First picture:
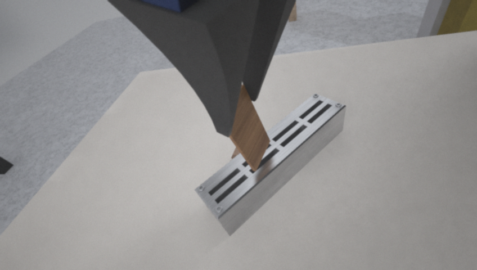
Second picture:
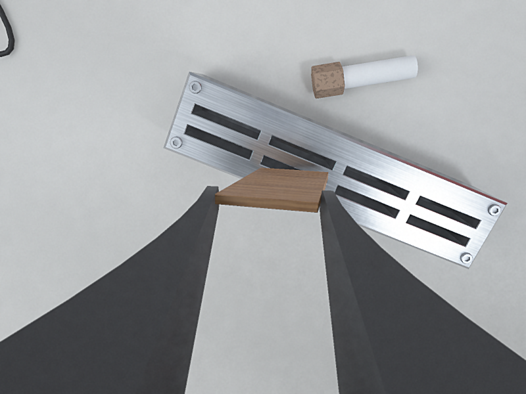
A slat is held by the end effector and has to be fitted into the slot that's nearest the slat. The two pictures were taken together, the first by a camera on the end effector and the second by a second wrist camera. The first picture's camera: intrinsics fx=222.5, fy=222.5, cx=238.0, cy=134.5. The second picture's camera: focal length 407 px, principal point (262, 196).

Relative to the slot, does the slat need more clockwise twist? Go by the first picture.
Yes.

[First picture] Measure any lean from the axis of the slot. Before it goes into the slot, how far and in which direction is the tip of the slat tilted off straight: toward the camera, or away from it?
6° away from the camera

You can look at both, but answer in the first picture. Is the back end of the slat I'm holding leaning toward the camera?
Yes.

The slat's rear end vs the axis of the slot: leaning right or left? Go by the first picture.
left

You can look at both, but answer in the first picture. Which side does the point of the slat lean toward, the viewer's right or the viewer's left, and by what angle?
The viewer's right, 9°
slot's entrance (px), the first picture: (264, 160)
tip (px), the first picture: (261, 155)
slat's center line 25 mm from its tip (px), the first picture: (253, 140)
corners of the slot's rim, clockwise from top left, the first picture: (249, 170), (275, 148), (279, 150), (252, 173)
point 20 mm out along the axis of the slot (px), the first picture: (261, 146)
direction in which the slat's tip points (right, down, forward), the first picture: [0.36, 0.56, 0.74]
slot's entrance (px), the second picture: (294, 172)
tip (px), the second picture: (293, 173)
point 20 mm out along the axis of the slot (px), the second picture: (296, 181)
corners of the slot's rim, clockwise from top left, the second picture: (263, 155), (327, 181), (323, 189), (260, 164)
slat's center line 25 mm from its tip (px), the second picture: (286, 180)
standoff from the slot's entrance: 7.3 mm
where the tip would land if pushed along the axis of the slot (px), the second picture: (293, 170)
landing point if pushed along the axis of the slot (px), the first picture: (263, 160)
